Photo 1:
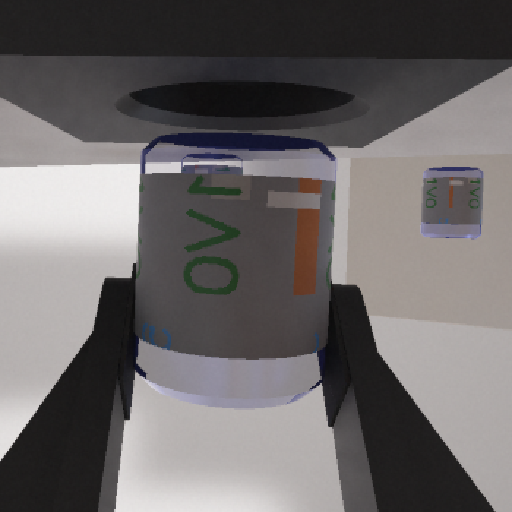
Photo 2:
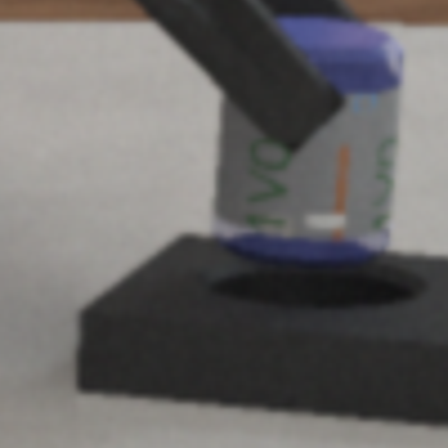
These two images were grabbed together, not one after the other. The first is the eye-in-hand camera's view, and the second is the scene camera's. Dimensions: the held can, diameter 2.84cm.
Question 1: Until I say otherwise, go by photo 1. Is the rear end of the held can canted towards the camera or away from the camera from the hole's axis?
Away

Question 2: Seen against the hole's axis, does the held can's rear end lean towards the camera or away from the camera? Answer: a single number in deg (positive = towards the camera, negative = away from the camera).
-2

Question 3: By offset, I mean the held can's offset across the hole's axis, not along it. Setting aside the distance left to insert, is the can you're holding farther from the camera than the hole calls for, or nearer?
Nearer

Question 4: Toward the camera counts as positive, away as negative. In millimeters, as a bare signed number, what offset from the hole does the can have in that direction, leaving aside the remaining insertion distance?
2.3

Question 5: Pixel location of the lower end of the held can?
[238, 142]

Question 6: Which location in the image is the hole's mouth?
[239, 111]

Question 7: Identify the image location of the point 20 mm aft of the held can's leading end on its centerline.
[232, 277]

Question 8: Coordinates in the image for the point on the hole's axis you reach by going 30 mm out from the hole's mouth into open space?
[233, 309]

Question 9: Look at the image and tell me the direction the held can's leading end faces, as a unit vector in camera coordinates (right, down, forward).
[0.04, -1.00, -0.06]

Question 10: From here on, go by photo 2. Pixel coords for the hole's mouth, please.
[312, 281]

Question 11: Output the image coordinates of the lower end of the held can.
[299, 249]

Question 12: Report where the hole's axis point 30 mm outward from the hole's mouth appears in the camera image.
[320, 96]

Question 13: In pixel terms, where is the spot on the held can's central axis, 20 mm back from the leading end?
[308, 127]

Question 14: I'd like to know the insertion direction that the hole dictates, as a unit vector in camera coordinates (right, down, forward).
[-0.05, 0.99, 0.15]

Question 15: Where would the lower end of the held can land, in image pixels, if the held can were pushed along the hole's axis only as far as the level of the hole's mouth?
[298, 280]

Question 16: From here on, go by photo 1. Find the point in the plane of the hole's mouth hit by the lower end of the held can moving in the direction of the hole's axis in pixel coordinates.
[239, 108]

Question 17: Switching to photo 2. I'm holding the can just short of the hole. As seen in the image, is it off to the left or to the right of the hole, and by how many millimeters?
To the left, 2.2 mm

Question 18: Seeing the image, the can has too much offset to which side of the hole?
The left
